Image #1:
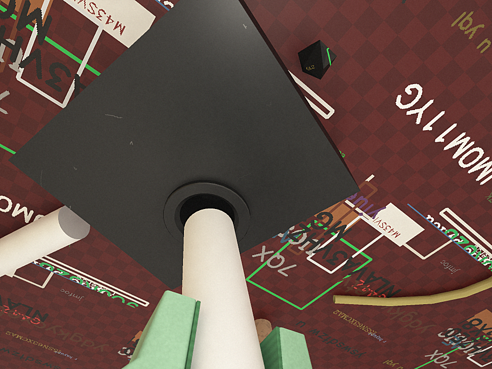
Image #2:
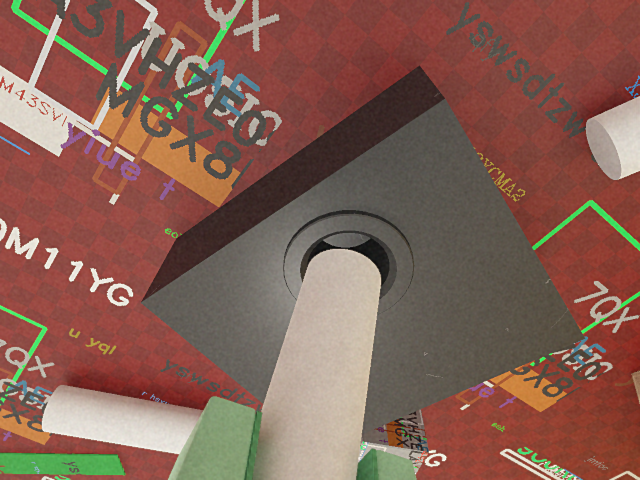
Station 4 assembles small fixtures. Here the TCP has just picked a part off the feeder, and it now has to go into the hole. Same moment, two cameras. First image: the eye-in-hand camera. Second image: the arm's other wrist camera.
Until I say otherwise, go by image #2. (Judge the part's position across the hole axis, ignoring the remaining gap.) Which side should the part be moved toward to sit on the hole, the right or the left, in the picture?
right
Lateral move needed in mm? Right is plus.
1.5 mm
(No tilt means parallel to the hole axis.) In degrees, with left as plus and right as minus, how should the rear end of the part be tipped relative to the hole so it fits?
-10°
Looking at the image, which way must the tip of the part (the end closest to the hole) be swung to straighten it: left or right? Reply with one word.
left
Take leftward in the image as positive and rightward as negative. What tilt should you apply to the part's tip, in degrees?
10°
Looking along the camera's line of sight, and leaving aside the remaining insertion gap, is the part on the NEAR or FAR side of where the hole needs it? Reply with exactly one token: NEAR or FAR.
NEAR
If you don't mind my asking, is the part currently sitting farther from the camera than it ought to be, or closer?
closer
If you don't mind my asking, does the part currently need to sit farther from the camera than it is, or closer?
farther
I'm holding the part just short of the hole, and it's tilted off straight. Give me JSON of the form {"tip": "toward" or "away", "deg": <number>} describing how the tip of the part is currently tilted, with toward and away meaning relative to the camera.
{"tip": "toward", "deg": 6}
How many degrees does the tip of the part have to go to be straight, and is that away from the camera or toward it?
6°, away from the camera
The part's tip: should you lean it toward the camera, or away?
away
